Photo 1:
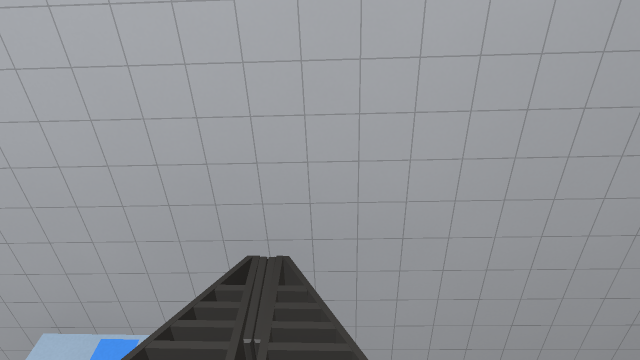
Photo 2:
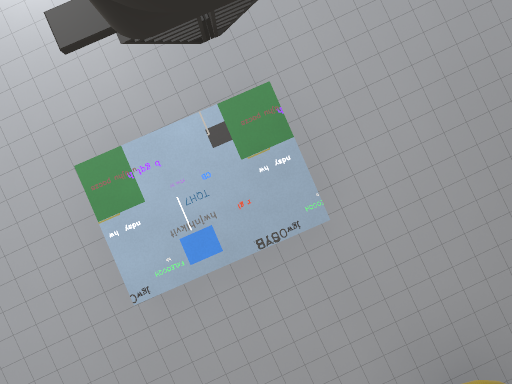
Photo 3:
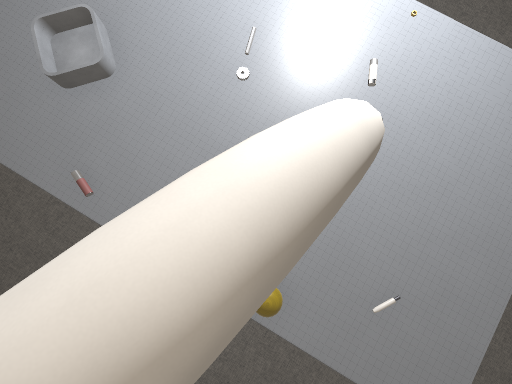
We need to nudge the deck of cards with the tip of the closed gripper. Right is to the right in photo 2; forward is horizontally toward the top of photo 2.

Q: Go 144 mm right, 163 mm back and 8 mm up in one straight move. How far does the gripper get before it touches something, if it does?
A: About 33 mm
